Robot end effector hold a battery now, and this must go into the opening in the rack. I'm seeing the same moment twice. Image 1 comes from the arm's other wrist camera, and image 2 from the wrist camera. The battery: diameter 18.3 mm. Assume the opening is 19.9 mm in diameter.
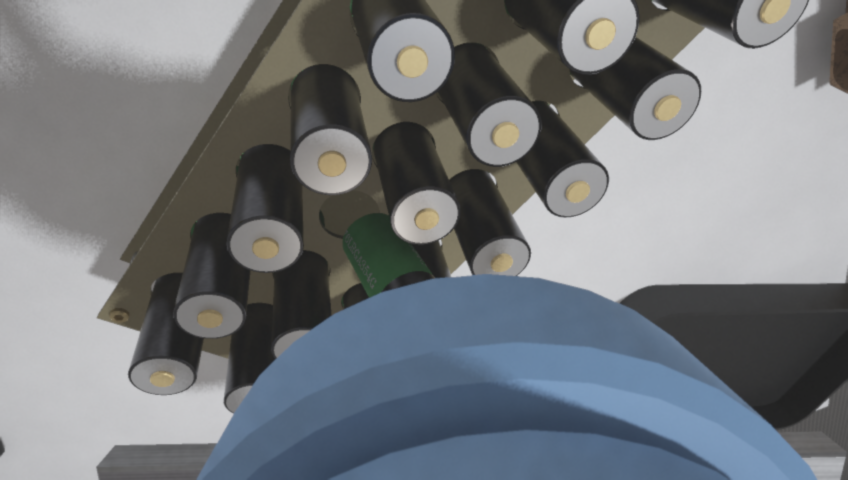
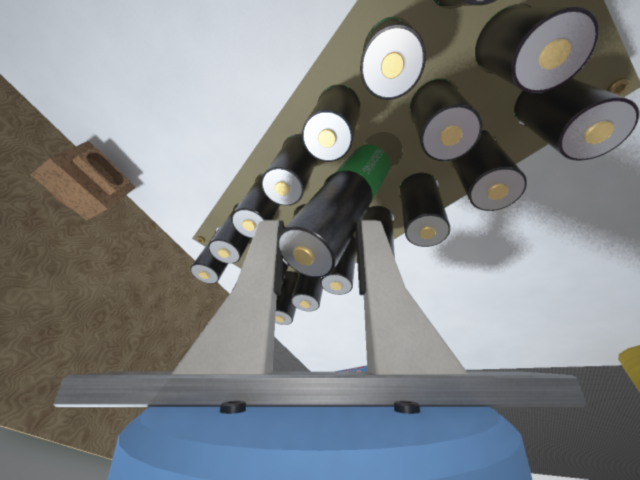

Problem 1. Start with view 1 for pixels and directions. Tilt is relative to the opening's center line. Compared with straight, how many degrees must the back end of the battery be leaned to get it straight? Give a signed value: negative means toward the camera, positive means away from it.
-2°
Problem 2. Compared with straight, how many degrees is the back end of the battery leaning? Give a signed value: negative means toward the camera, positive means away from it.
+2°
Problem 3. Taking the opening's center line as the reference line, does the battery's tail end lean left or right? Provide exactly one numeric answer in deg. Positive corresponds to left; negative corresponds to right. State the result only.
-15
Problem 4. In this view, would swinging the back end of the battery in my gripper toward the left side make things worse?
No
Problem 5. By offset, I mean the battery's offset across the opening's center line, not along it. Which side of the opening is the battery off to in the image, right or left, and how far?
Right, 5 mm
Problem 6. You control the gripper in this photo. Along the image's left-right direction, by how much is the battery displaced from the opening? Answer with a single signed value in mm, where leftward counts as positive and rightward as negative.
-5 mm
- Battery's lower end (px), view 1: [370, 236]
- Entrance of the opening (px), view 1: [349, 215]
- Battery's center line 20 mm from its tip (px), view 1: [395, 277]
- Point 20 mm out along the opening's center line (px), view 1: [355, 254]
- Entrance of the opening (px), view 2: [381, 152]
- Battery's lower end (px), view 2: [369, 164]
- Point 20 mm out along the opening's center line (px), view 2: [381, 171]
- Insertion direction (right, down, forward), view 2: [0.17, -0.66, 0.74]
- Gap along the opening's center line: 13 mm
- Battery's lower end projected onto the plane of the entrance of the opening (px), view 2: [370, 152]
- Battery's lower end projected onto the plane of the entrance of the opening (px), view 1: [365, 212]
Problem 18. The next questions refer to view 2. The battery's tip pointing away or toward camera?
away
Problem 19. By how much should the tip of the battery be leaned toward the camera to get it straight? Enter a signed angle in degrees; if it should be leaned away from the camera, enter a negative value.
3°
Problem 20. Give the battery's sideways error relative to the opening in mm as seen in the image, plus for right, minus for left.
-5 mm
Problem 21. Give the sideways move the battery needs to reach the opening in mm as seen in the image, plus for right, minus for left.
+5 mm
